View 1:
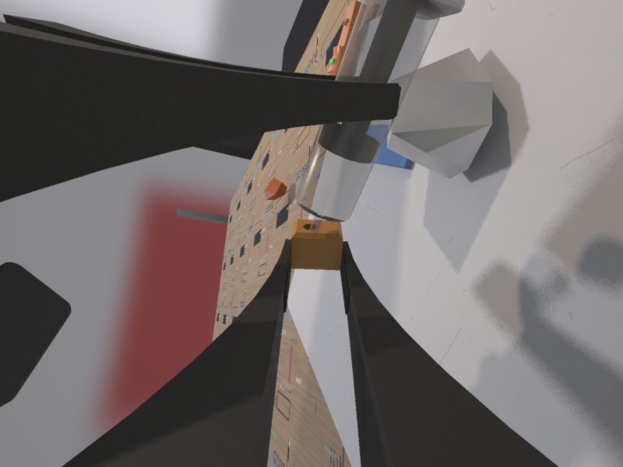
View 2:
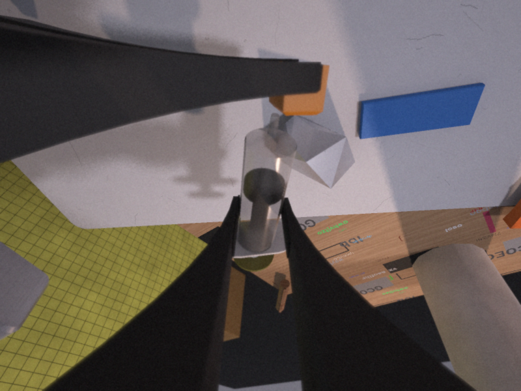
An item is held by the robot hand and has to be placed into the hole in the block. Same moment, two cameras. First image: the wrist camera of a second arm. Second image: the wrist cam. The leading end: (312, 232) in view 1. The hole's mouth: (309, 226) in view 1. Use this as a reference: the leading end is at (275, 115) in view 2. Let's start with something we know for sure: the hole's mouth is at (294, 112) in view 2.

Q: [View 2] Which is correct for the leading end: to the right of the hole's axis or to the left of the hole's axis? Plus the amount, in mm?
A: left, 6.9 mm

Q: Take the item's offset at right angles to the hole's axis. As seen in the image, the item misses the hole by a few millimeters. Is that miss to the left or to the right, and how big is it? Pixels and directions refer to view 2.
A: To the left, 6.9 mm

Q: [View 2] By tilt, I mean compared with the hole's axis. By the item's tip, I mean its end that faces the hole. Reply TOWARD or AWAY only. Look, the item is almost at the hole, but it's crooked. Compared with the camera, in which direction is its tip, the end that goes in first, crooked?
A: TOWARD

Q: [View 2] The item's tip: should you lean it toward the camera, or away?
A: away

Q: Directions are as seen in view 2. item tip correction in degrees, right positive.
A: -6

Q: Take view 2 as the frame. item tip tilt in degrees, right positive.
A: 6

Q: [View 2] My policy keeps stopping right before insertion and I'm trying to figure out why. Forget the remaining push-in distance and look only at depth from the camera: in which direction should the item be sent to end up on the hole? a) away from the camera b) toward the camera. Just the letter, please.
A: a

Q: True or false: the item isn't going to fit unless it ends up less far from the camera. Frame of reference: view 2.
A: False

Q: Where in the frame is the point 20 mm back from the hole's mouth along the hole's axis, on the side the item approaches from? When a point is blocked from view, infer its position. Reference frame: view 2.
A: (289, 163)

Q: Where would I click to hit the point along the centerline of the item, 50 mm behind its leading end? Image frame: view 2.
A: (260, 206)

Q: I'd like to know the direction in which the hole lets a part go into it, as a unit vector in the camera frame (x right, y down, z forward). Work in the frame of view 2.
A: [0.04, -0.88, -0.48]

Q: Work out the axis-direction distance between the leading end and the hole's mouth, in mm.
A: 1.2 mm

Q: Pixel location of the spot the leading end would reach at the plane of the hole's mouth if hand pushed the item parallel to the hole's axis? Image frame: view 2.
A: (275, 111)

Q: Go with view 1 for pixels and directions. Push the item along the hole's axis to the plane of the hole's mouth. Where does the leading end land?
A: (312, 235)

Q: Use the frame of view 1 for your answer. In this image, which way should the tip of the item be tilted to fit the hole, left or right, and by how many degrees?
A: Right, 17 degrees
